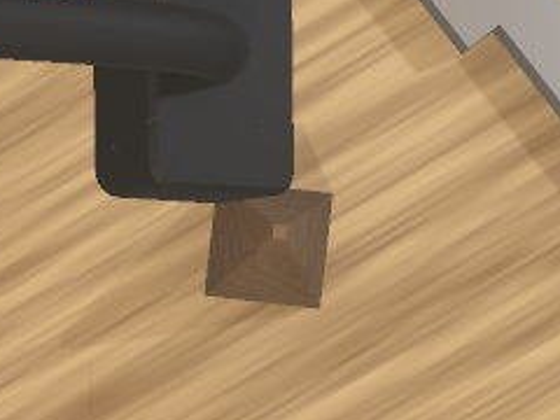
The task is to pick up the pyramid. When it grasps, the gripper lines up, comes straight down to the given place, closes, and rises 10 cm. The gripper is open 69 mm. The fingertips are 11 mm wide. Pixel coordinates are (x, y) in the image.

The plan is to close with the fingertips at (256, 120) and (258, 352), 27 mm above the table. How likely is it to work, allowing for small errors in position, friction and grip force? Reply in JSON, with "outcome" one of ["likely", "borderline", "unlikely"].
{"outcome": "likely"}
